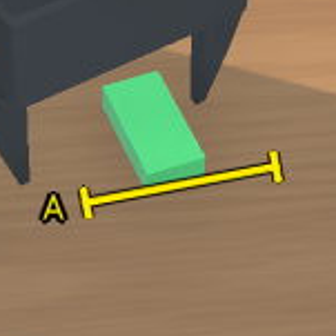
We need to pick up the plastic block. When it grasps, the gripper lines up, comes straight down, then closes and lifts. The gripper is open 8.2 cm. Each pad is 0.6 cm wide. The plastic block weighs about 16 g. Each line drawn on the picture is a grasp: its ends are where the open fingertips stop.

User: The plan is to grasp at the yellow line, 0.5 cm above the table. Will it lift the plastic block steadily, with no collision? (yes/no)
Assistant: no
